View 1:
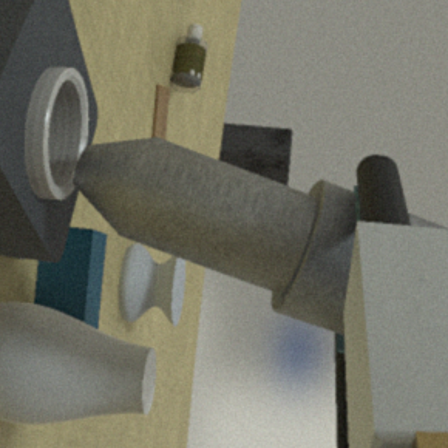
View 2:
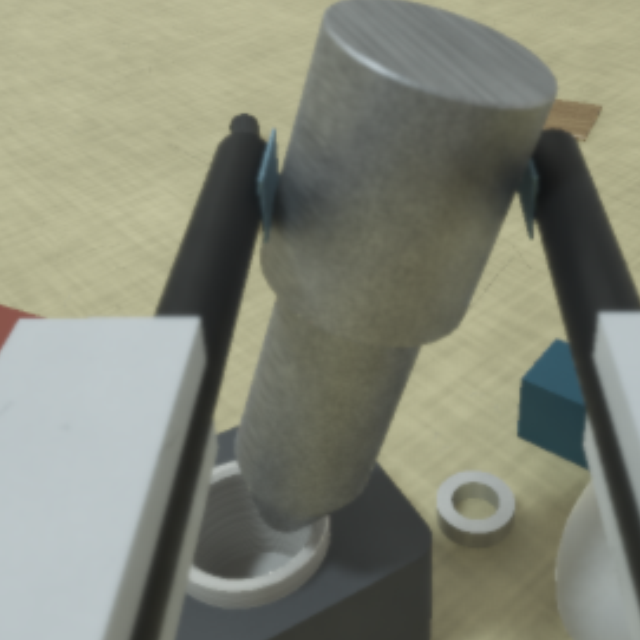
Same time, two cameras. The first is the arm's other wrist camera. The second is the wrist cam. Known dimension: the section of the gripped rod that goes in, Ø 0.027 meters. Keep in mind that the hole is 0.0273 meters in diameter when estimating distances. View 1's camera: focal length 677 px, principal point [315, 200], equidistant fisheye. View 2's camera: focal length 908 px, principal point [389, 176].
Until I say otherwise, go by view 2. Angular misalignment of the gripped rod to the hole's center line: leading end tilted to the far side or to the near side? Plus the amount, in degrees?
Far side, 4°
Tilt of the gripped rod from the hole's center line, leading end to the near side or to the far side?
Far side
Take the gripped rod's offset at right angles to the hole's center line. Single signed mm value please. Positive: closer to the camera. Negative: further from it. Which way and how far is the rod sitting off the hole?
2.3
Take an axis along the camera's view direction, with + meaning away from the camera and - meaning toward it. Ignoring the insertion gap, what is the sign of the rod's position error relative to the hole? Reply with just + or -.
-
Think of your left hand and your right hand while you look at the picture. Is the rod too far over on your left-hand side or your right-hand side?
It's too far over on the right-hand side.
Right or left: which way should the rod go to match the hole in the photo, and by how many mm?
Left, 7.6 mm
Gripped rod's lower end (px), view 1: [80, 164]
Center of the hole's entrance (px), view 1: [68, 134]
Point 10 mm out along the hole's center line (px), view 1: [105, 136]
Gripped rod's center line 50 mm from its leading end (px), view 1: [261, 232]
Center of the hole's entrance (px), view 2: [246, 518]
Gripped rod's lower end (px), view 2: [284, 510]
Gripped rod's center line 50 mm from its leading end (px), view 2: [349, 319]
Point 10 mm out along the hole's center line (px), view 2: [242, 482]
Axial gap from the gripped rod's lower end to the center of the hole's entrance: 3.0 mm
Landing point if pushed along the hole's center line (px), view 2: [285, 520]
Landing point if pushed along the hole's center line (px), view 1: [69, 163]
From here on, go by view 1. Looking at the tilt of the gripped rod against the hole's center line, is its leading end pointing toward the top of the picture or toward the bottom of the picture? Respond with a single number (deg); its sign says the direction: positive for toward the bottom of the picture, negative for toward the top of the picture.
-16
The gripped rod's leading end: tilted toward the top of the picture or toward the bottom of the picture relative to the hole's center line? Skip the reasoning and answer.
Up
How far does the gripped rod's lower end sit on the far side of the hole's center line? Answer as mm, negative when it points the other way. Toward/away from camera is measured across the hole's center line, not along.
+2.8
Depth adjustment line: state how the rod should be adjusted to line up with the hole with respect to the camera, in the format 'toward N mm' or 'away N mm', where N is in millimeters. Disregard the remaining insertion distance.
toward 2.8 mm
